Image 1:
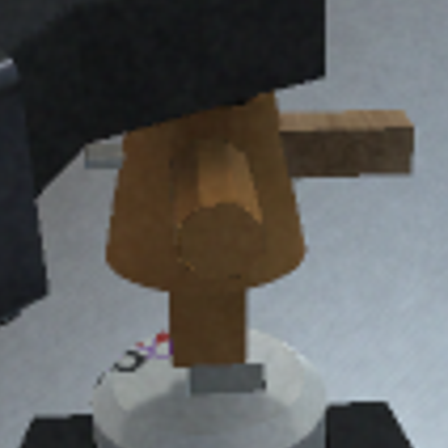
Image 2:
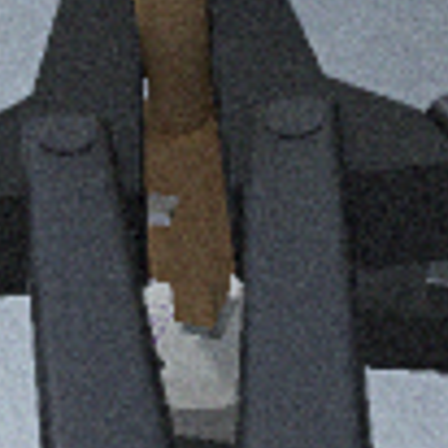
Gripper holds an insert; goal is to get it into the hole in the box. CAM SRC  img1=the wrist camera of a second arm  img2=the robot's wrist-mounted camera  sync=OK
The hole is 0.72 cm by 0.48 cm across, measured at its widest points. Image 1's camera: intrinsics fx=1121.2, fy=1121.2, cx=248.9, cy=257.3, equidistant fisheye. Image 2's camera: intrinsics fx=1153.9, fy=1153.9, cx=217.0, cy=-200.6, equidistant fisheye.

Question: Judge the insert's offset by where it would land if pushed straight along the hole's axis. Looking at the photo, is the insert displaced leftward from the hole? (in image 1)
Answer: Yes
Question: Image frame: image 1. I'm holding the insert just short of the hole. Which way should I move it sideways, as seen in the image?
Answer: Right.
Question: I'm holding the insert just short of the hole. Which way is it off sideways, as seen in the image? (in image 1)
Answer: Left.
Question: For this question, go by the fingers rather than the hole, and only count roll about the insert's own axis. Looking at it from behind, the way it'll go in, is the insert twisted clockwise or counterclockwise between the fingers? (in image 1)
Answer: clockwise
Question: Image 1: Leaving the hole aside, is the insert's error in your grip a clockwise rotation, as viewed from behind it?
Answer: Yes
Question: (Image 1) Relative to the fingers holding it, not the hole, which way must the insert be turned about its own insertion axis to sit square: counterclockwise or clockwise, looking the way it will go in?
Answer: Counterclockwise
